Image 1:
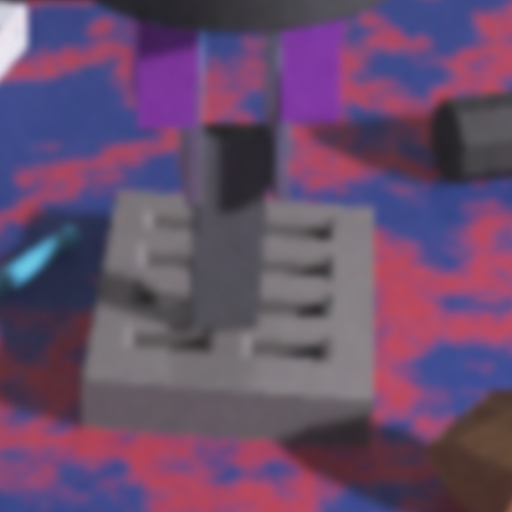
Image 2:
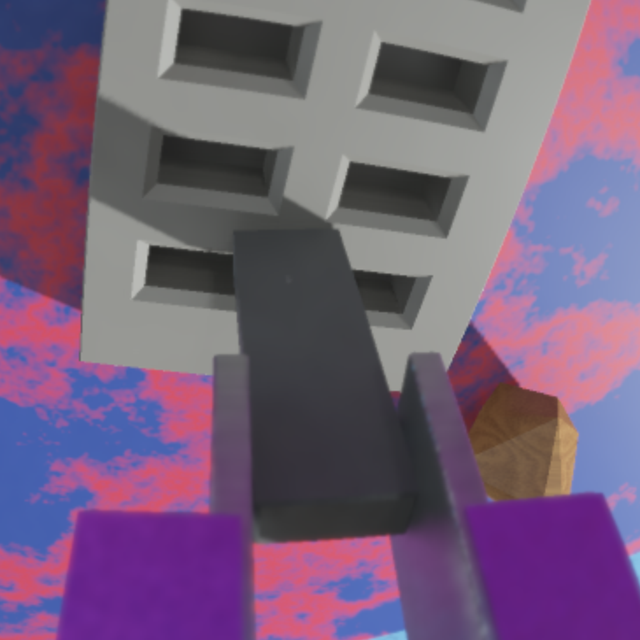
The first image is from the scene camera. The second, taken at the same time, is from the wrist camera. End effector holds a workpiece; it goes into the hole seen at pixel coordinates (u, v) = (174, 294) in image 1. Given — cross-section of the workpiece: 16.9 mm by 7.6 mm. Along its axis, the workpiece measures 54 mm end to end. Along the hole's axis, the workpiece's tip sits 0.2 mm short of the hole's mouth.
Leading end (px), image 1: (223, 322)
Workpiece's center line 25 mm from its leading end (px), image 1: (228, 234)
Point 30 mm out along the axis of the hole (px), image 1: (179, 191)
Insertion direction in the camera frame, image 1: [-0.04, 0.87, 0.49]
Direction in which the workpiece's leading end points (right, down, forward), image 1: [-0.04, 0.88, 0.47]
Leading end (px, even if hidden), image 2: (285, 248)
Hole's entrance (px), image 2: (217, 172)
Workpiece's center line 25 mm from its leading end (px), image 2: (304, 347)
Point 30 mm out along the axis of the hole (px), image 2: (222, 289)
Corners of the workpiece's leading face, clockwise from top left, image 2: (236, 231), (335, 229), (332, 264), (236, 266)
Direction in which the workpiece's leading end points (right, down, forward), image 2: [-0.04, -0.55, 0.84]
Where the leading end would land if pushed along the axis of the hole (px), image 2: (285, 247)
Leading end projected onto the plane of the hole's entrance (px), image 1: (223, 322)
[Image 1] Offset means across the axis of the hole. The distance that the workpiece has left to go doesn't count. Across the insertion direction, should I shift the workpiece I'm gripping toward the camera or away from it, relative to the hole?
I should shift it away from the camera.
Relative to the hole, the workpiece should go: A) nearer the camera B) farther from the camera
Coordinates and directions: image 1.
B
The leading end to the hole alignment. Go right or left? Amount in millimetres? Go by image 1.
12.6 mm left
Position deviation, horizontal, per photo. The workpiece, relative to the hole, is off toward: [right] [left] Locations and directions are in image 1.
Right
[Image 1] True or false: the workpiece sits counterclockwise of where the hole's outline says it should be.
True.
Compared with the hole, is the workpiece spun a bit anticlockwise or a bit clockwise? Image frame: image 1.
anticlockwise
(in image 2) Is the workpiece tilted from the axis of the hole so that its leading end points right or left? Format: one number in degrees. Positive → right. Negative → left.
0
